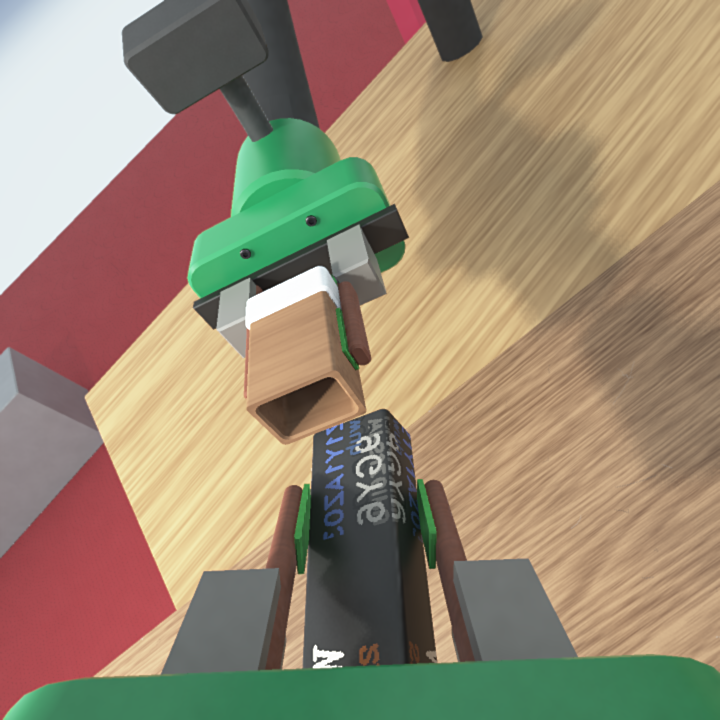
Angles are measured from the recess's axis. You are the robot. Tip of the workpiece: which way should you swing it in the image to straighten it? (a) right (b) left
b
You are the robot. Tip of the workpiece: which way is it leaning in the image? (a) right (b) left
a
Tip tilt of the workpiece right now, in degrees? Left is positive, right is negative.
-6°
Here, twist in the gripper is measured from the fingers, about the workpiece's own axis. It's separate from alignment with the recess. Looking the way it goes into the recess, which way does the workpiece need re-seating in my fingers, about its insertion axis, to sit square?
Clockwise
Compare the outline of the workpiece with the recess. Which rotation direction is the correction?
Clockwise
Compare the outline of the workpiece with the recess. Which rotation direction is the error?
Counterclockwise
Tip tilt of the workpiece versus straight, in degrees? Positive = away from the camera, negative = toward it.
-2°
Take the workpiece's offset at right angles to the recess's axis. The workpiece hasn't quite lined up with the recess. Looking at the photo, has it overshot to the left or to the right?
It has overshot to the right.
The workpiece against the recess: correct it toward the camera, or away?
toward the camera
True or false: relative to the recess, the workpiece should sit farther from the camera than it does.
False
